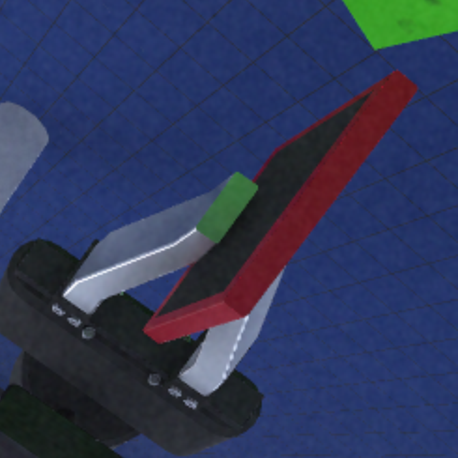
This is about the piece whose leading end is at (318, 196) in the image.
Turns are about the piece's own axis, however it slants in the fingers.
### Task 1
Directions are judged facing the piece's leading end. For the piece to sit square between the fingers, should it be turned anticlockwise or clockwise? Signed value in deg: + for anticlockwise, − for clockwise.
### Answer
-0.3
